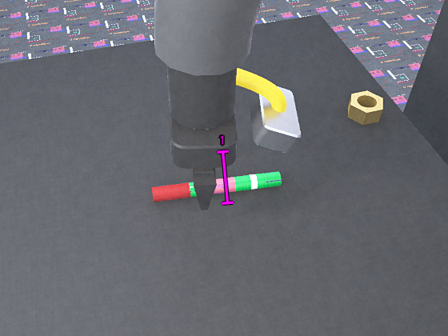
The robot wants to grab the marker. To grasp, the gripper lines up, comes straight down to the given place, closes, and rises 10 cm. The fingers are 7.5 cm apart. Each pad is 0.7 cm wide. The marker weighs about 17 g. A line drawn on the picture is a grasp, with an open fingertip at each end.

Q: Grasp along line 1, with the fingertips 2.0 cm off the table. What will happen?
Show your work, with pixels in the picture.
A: Open fingertips: [222, 151] and [227, 202]
Way in: clear.
Between the pads: nothing. They close 0.4 cm short of it.
Answer: The fingers miss it, and close on air.
